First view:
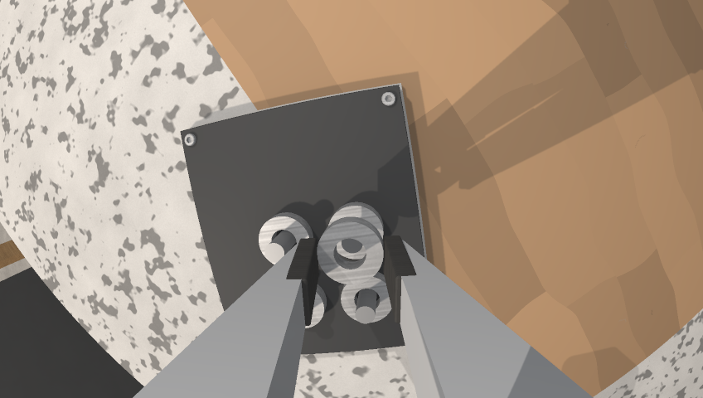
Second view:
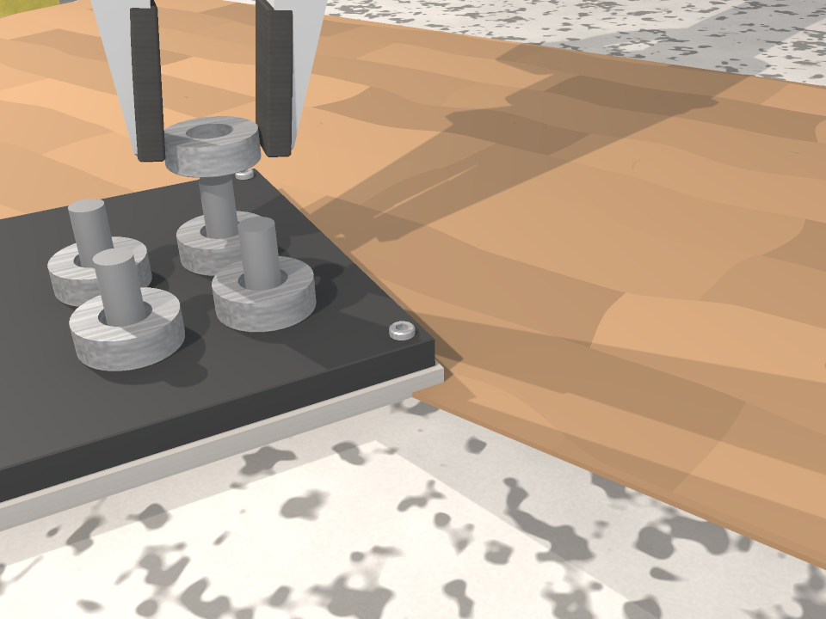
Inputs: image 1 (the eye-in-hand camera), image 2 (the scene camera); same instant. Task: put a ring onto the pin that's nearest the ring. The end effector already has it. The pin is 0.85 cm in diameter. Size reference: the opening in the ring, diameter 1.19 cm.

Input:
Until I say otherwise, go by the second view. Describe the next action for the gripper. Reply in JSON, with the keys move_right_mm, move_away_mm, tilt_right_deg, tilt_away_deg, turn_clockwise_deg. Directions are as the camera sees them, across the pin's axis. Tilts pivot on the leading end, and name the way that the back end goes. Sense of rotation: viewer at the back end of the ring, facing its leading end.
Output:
{"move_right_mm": -0.4, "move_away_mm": 0.0, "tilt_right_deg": 0, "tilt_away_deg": 0, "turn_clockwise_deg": 0}
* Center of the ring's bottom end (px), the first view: (351, 247)
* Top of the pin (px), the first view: (352, 243)
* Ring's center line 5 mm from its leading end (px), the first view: (350, 251)
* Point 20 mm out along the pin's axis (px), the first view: (346, 261)
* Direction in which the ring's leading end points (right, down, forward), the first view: [0.09, -0.19, 0.98]
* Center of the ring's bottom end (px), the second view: (213, 160)
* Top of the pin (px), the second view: (215, 179)
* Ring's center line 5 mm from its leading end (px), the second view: (211, 142)
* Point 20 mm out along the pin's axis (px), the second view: (203, 103)
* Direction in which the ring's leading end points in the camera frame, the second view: [0.03, 0.87, 0.50]
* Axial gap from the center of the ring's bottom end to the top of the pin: 5 mm
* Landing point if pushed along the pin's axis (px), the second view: (216, 179)
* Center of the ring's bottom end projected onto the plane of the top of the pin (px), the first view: (353, 243)
